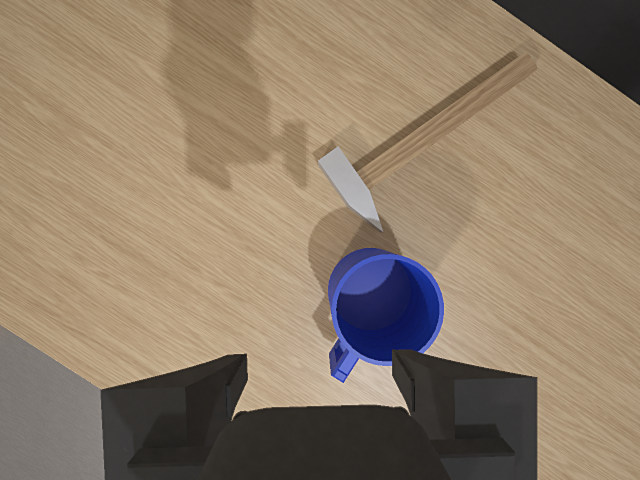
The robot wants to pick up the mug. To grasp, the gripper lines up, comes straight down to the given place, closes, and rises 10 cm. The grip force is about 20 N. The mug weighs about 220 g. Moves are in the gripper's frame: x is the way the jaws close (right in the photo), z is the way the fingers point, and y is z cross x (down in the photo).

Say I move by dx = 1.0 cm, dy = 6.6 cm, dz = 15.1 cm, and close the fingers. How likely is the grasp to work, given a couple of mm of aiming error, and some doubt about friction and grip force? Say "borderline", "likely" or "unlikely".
borderline

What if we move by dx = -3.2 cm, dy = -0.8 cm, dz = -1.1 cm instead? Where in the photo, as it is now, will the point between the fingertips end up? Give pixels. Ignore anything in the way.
(235, 359)

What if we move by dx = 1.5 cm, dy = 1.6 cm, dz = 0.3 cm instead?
(354, 397)

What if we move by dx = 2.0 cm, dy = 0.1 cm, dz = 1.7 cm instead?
(362, 349)

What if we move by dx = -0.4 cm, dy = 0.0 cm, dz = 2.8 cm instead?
(311, 340)
